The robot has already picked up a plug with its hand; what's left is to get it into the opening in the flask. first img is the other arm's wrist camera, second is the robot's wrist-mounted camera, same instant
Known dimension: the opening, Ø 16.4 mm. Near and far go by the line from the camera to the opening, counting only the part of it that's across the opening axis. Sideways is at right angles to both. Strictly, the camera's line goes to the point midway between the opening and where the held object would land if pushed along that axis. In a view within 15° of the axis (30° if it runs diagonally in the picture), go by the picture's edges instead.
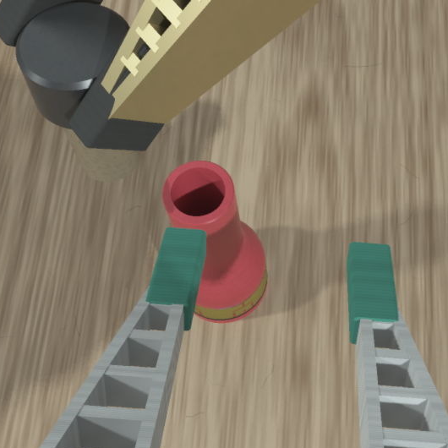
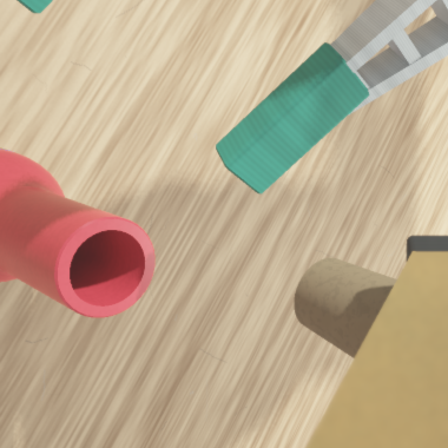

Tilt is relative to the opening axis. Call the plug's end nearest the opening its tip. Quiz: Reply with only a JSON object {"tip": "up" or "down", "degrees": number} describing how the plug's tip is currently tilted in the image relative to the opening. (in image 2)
{"tip": "up", "degrees": 4.8}

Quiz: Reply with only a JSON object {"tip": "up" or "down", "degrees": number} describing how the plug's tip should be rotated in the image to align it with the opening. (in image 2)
{"tip": "down", "degrees": 4.8}

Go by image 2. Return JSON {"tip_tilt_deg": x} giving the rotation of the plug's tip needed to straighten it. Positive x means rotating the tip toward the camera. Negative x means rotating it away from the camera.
{"tip_tilt_deg": 3.0}

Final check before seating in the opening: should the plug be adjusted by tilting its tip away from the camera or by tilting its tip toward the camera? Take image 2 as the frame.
It should be adjusted by tilting its tip 3.0° toward the camera.

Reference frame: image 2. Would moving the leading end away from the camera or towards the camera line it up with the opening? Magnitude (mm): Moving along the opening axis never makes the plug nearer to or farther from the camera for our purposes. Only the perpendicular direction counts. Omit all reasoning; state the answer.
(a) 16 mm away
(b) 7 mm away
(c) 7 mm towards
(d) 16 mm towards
d

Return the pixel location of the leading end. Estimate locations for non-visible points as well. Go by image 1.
[110, 156]

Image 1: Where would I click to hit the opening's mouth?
[198, 191]

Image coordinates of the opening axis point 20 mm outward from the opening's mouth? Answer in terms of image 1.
[188, 158]

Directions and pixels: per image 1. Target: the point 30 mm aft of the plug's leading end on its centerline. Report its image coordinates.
[84, 73]

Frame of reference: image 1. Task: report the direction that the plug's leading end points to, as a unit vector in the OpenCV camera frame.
[-0.03, 0.48, 0.88]

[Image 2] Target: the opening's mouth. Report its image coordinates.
[109, 268]

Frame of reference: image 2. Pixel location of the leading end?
[323, 293]

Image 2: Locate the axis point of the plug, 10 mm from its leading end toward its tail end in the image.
[360, 311]

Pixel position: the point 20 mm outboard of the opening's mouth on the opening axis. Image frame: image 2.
[164, 293]

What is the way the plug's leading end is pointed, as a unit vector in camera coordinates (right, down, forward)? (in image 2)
[-0.72, -0.29, 0.63]

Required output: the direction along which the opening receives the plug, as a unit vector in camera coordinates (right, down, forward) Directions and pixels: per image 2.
[-0.78, -0.23, 0.58]

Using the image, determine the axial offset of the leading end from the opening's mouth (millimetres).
43 mm

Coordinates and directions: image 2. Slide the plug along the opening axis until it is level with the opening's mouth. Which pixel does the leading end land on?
[188, 244]

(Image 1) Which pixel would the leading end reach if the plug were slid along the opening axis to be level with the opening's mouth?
[144, 228]
